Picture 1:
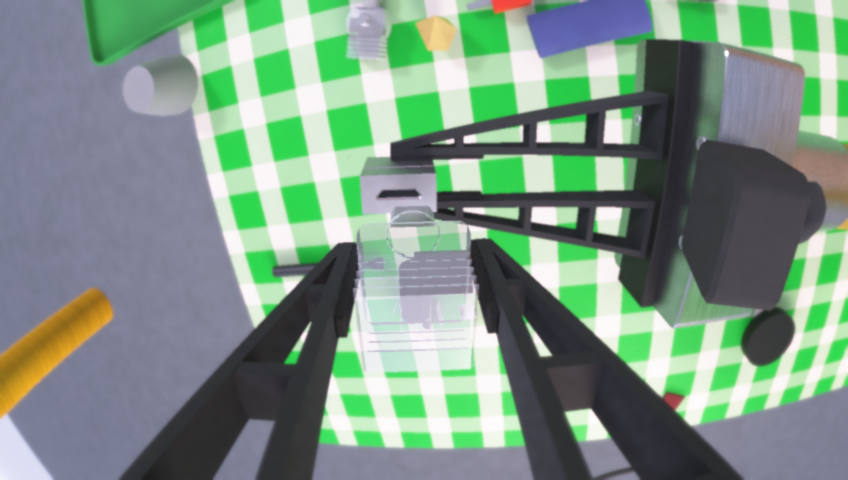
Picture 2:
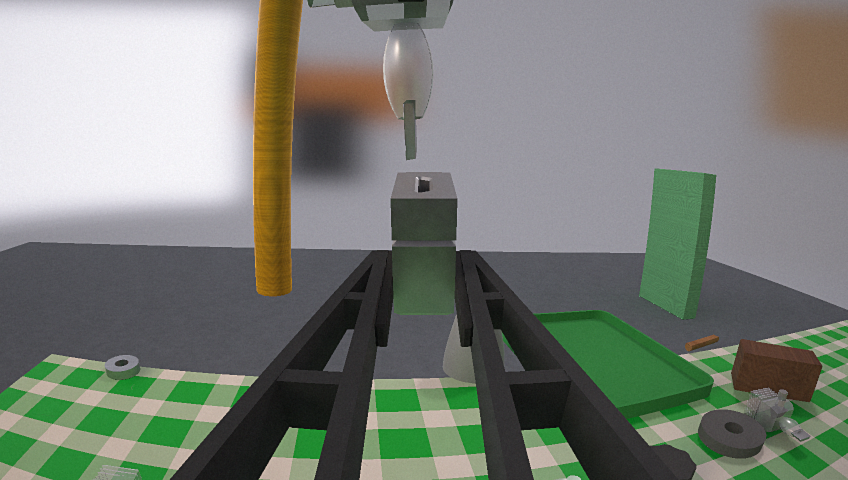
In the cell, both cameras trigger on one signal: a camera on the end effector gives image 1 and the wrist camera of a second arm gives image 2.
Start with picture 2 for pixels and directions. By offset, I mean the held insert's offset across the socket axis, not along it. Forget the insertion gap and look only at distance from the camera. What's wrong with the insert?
Too close to the camera.

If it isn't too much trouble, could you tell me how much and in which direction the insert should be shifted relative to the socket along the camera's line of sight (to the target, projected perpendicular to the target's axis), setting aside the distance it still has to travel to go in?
3.6 mm away from the camera

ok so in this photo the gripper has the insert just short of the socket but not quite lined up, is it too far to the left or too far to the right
too far to the left

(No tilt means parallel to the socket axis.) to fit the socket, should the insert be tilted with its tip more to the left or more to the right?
left
